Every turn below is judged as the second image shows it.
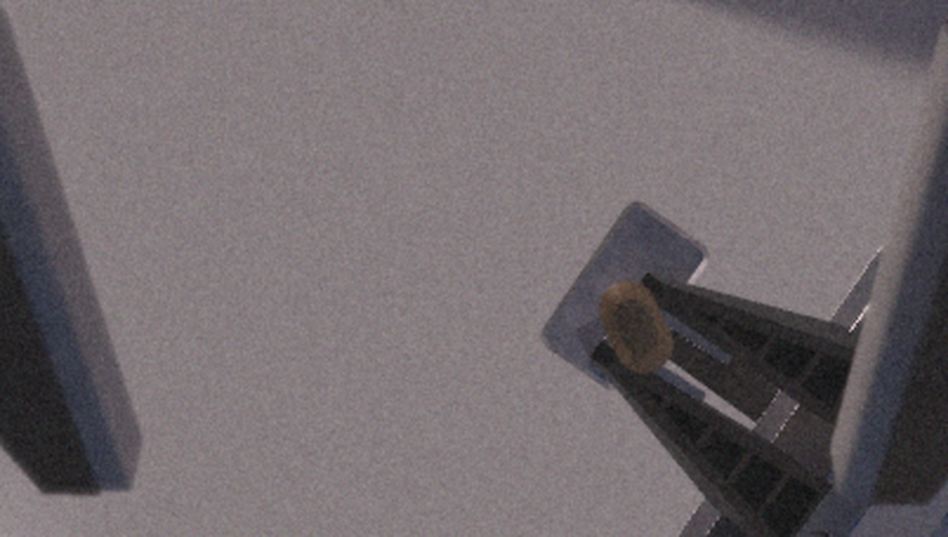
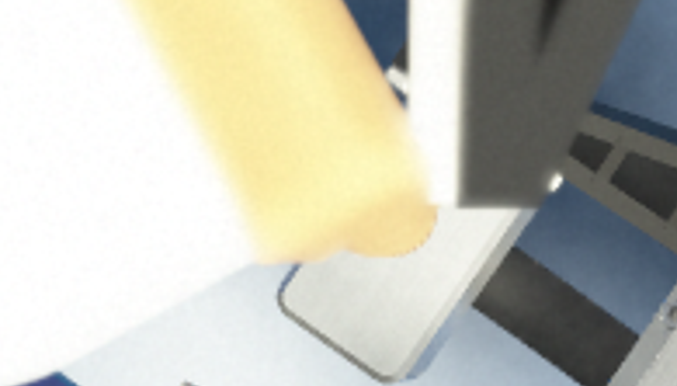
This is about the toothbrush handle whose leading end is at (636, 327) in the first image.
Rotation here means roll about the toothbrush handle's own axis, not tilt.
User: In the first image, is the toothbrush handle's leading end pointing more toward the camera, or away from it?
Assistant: toward
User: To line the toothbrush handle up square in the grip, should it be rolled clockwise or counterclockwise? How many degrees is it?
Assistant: clockwise, 30°
